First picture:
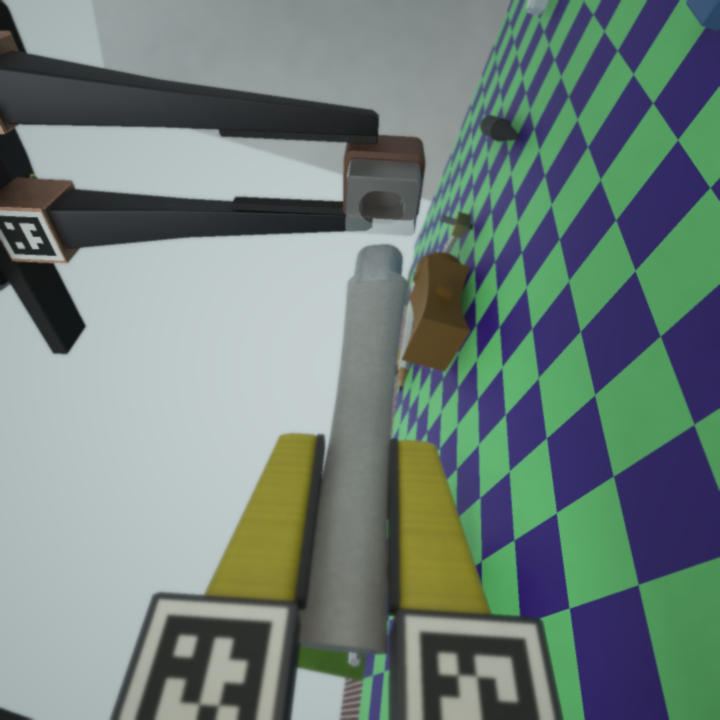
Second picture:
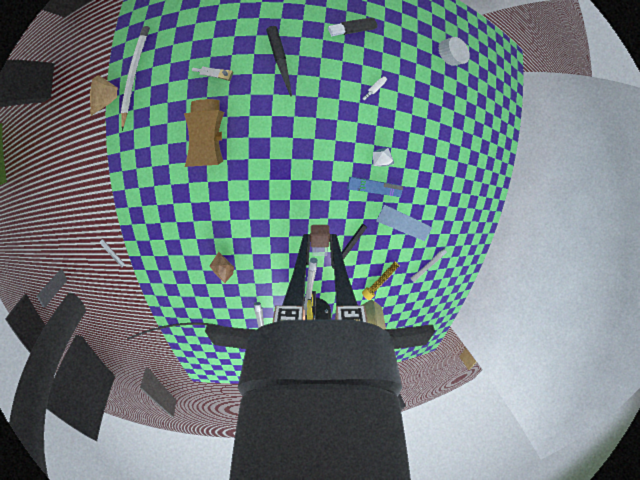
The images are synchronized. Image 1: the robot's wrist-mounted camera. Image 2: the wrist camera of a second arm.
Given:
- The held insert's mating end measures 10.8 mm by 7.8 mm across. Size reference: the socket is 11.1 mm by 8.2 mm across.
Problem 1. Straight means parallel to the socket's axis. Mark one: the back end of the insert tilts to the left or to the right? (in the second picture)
left
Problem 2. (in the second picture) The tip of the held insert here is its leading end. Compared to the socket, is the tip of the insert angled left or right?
Right.
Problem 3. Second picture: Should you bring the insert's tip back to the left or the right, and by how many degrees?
The left, 8°
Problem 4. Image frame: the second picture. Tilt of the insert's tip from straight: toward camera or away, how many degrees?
Away, 3°
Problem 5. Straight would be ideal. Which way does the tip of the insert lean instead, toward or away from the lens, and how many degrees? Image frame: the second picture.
Away from the lens, 3°
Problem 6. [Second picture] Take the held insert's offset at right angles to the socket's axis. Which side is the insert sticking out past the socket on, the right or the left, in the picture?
left
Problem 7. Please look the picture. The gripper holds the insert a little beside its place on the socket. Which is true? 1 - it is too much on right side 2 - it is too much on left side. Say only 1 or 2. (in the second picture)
2
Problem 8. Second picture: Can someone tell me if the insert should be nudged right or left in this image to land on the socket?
It should be nudged right.
